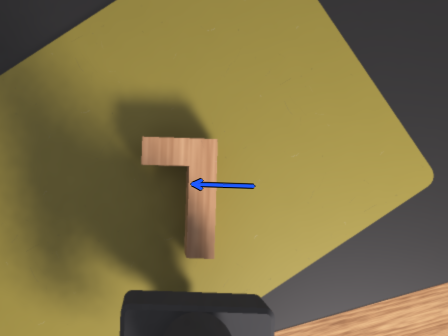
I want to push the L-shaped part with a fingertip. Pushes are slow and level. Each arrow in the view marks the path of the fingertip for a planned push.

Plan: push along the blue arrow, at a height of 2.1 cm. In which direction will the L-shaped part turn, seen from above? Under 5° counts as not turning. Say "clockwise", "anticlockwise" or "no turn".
no turn
